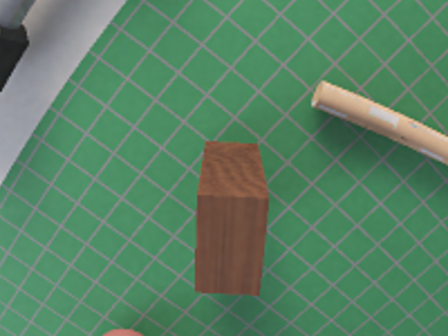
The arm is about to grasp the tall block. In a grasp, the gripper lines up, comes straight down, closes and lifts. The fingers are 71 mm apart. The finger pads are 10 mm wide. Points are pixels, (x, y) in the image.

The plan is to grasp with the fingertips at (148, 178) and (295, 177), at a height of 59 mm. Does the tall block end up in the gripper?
Yes
